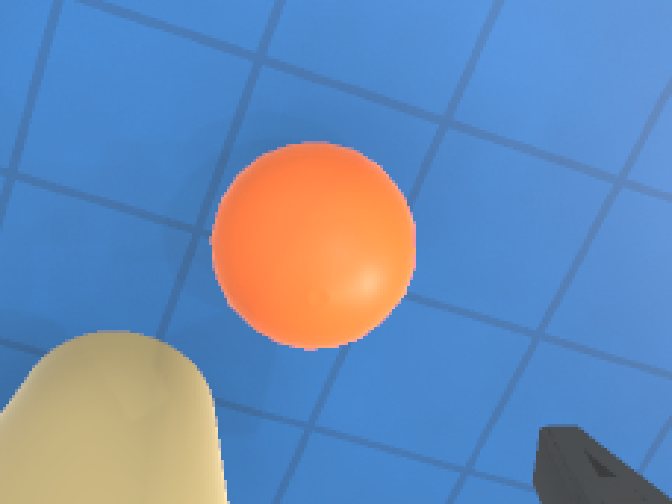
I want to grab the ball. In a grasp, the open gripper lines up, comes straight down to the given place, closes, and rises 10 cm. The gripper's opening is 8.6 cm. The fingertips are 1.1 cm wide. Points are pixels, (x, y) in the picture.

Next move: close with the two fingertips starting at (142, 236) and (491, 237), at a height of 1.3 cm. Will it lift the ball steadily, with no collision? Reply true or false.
true
